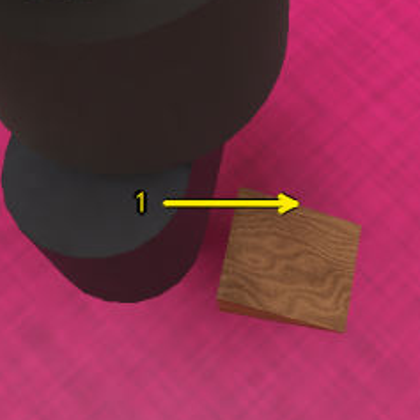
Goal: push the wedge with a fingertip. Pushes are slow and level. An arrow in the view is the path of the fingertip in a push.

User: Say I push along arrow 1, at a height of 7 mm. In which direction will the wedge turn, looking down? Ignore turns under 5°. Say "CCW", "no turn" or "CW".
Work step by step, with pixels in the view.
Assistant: The push goes from (165, 203) to (294, 203).
In the view, it goes mostly right.
The center of mass is at (275, 260).
The push's line passes above the center of mass.
Pushing right, above the center of mass, turns it clockwise.
Answer: CW
